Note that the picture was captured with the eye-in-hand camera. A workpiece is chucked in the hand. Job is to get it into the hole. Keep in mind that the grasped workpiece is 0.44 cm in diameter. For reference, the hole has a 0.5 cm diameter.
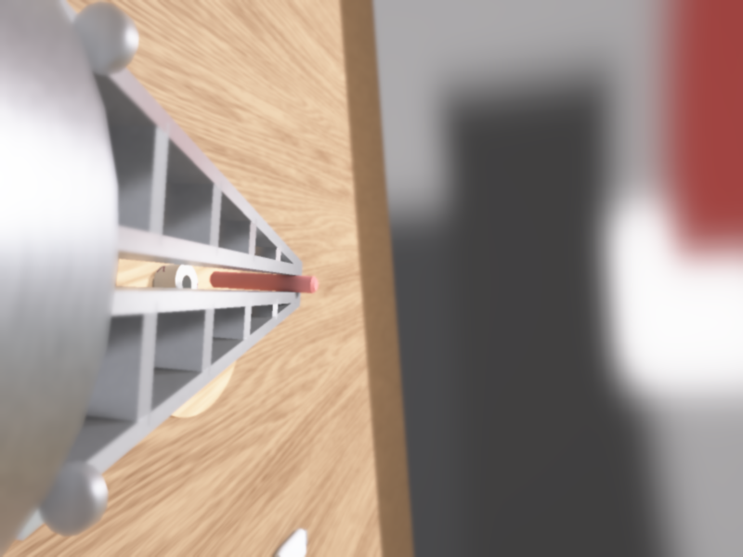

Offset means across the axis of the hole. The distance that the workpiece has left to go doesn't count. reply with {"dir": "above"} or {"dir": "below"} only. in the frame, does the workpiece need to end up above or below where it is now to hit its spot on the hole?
{"dir": "below"}
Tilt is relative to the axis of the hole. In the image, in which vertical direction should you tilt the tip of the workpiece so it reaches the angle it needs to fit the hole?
Down
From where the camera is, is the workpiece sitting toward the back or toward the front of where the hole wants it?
front
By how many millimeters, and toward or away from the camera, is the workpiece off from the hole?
2 mm toward the camera.
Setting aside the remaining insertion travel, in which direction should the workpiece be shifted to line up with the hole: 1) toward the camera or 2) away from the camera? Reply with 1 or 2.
2
